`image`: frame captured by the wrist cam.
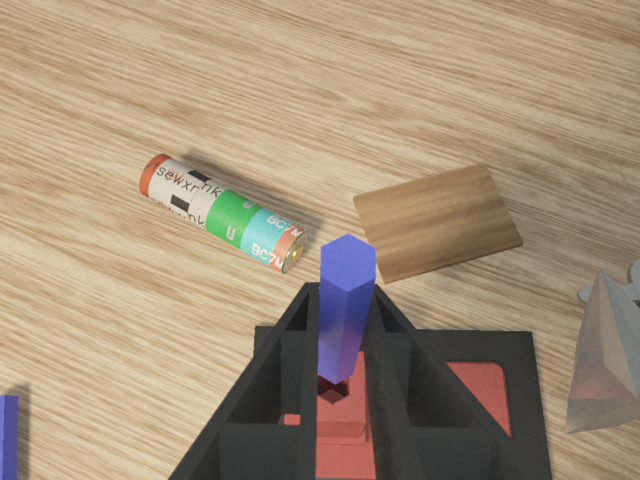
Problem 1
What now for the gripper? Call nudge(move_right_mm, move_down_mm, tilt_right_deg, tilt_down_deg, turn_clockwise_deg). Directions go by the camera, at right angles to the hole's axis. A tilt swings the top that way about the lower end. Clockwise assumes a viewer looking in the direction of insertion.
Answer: nudge(0.1, 0.1, 0, 0, 0)
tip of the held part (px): (335, 364)
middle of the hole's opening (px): (333, 384)
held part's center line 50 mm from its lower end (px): (344, 291)
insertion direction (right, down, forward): [-0.01, 0.44, 0.90]
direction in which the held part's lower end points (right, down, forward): [-0.01, 0.44, 0.90]
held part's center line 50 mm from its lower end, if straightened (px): (344, 291)
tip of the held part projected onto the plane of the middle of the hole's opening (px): (333, 384)
